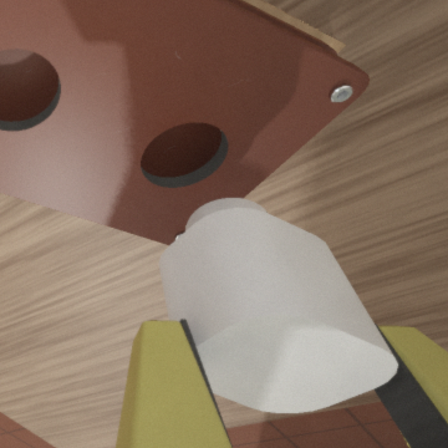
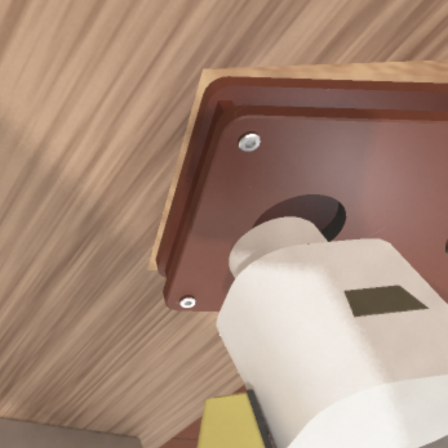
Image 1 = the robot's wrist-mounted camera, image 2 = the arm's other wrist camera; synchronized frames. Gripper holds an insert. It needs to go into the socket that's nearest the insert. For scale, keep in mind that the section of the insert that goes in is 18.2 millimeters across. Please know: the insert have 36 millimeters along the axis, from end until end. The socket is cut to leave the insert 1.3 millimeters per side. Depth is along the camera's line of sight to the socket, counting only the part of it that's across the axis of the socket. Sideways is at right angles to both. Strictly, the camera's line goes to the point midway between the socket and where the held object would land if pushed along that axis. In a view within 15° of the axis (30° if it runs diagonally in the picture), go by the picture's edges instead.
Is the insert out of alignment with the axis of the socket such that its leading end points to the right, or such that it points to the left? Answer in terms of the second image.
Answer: left
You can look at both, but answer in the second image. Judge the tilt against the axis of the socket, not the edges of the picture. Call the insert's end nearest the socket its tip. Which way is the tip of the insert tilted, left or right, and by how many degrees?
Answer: Left, 8 degrees
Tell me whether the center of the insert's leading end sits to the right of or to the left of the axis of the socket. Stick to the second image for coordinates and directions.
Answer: left
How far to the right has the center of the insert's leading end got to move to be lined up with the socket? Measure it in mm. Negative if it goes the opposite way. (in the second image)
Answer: +6
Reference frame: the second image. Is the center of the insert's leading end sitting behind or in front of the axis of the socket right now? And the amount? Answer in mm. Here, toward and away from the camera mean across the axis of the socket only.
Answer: in front, 13 mm
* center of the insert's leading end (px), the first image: (225, 224)
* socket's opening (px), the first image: (183, 157)
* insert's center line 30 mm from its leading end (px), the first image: (268, 337)
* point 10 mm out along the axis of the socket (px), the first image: (198, 184)
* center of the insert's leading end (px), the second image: (271, 248)
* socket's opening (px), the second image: (297, 228)
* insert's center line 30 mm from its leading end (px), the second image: (364, 384)
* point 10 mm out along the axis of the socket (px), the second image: (315, 260)
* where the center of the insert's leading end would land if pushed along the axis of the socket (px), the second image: (251, 206)
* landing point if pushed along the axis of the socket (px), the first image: (206, 189)
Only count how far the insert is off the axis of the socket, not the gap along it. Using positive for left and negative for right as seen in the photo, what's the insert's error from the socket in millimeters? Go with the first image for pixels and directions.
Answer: -1 mm
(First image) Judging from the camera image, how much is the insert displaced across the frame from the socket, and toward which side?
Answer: 1 mm toward the right
